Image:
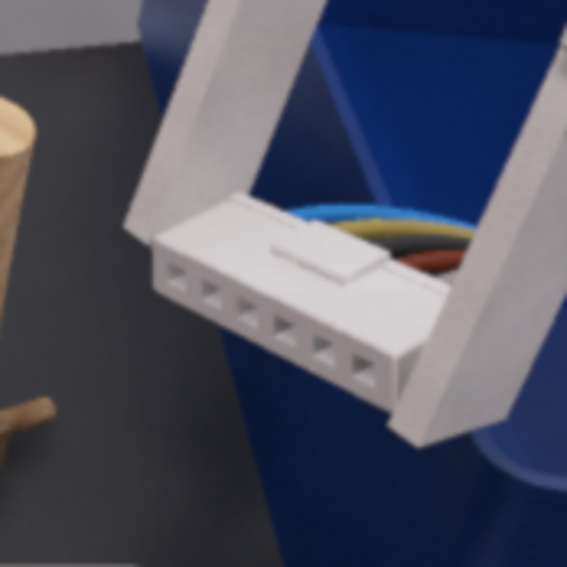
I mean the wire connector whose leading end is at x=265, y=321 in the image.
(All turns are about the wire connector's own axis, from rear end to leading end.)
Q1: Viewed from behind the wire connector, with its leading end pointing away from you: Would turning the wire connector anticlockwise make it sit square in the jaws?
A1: Yes
